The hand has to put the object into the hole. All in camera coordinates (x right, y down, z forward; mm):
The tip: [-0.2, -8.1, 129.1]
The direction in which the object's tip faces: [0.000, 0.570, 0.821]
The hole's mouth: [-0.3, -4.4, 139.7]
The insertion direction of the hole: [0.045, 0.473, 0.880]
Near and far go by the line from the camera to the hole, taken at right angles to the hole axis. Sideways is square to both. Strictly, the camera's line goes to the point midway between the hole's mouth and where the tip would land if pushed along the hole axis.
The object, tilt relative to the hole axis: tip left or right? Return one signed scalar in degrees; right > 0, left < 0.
-3

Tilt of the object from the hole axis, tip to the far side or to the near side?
Near side

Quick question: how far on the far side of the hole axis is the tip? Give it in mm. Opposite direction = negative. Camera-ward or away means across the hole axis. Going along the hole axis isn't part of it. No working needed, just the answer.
-1.8

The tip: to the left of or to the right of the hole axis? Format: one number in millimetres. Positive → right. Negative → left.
0.4
